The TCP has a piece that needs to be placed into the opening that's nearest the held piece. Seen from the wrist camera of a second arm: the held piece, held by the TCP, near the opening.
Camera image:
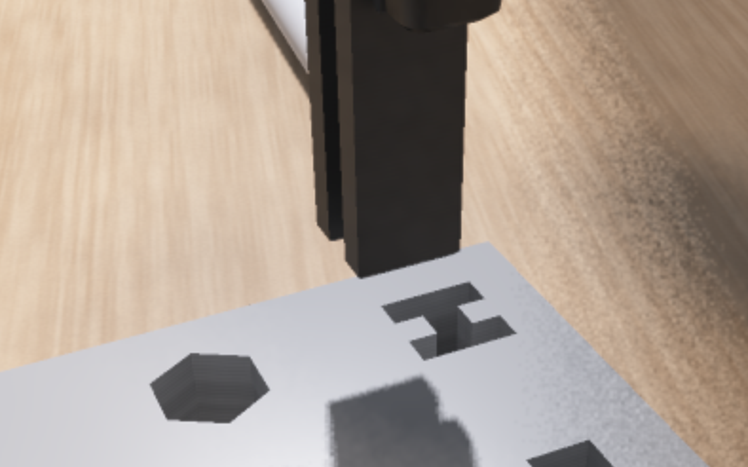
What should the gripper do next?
Move the piece 7.7 mm right and 7.6 mm away from the camera. Then guide it straight in.
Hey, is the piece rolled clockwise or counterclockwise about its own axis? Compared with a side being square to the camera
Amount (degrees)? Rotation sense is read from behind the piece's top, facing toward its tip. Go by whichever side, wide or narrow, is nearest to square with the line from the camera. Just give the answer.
Counterclockwise, 24 degrees
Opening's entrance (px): [447, 319]
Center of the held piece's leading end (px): [387, 243]
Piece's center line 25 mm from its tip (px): [384, 42]
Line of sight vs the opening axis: 54 degrees
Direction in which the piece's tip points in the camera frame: [0.04, 0.75, 0.66]
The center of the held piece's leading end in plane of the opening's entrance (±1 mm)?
No
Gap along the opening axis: 16.7 mm
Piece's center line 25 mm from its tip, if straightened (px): [384, 42]
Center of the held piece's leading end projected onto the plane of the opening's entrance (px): [388, 354]
